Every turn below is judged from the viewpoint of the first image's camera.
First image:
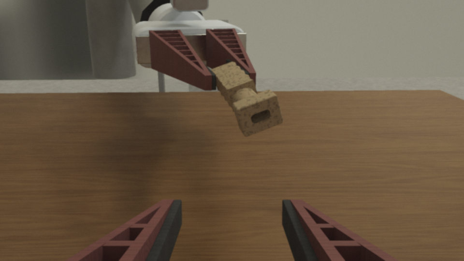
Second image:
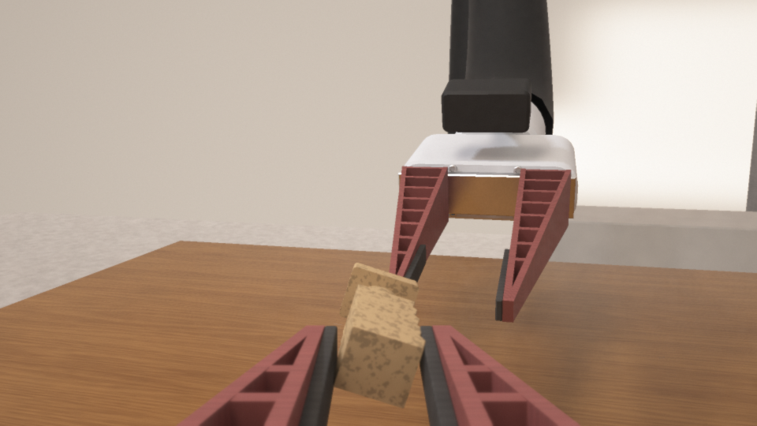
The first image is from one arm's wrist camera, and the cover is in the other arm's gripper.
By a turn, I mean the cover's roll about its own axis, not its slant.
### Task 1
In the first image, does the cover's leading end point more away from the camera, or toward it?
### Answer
toward
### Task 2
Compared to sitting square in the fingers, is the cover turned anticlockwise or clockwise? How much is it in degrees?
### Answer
18° anticlockwise
